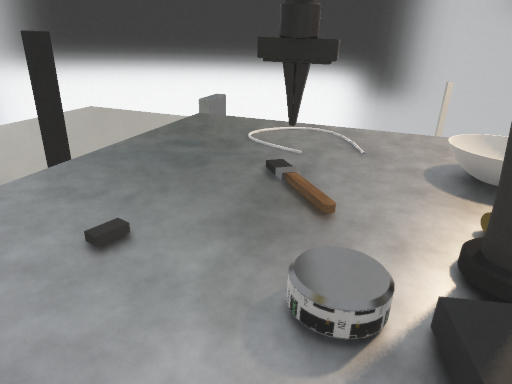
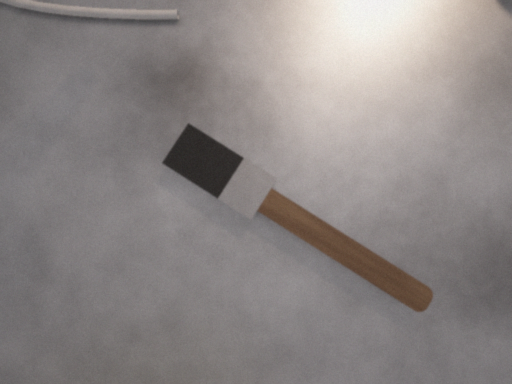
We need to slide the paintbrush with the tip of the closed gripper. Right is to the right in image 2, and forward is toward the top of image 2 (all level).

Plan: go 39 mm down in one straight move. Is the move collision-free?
Yes.
